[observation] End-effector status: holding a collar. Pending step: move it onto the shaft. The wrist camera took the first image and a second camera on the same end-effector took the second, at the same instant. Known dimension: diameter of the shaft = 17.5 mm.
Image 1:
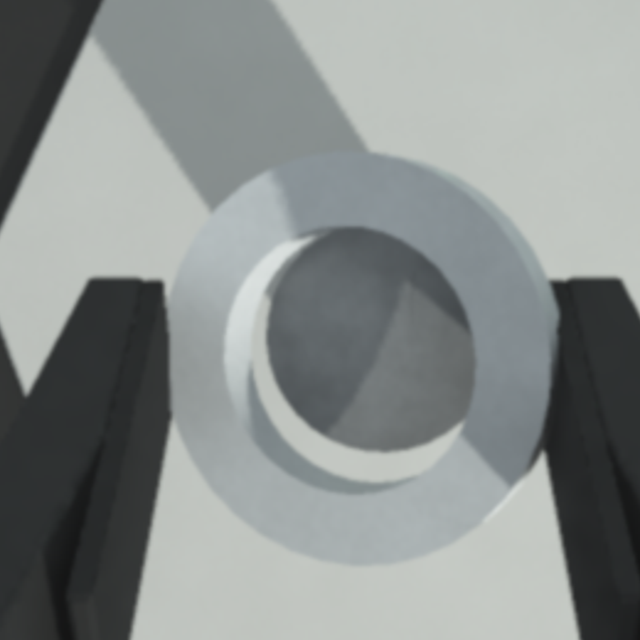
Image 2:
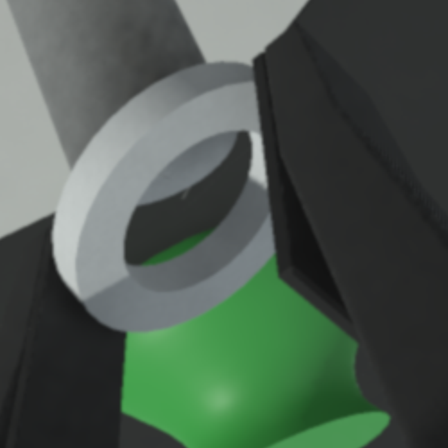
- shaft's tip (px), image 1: (382, 336)
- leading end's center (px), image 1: (367, 354)
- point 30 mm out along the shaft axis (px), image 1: (395, 375)
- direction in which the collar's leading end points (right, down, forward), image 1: [0.36, -0.08, 0.93]
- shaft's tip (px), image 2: (158, 156)
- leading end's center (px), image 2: (179, 189)
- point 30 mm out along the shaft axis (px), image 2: (278, 432)
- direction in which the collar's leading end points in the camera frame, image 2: [-0.58, -0.52, 0.63]
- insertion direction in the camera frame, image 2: [-0.36, -0.79, 0.50]
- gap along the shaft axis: 5.2 mm
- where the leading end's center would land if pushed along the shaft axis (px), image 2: (160, 148)
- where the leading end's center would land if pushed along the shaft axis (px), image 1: (367, 348)
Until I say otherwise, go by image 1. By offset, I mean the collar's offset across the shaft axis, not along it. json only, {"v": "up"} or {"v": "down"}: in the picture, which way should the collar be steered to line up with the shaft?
{"v": "up"}
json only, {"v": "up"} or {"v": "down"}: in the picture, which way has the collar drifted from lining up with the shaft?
{"v": "down"}
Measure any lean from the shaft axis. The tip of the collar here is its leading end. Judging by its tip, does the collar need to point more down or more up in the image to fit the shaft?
down
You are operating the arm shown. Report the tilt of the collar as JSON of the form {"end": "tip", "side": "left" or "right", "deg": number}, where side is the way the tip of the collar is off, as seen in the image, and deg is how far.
{"end": "tip", "side": "right", "deg": 21}
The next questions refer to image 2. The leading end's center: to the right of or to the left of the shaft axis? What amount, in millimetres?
0.6 mm right
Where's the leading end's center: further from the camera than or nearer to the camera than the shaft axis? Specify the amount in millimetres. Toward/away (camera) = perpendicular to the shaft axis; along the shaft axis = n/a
1.4 mm nearer
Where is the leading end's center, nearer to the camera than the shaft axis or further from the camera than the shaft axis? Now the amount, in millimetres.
1.4 mm nearer
